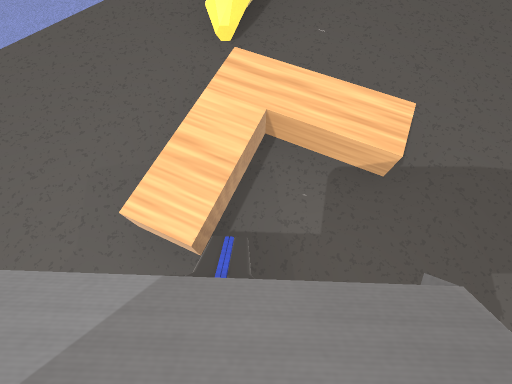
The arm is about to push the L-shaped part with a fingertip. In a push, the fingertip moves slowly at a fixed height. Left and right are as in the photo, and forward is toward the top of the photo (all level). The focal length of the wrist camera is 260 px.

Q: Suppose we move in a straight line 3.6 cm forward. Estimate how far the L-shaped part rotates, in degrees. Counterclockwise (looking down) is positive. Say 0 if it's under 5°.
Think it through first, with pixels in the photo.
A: The push goes from [229, 248] to [233, 162].
In the photo, it goes mostly up.
The center of mass is at [265, 132].
The push's line passes left of the center of mass.
Pushing up, left of the center of mass, turns it clockwise.
Answer: -12

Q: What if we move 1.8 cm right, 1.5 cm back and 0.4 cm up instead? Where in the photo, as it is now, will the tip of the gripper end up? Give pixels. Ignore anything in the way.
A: [281, 290]
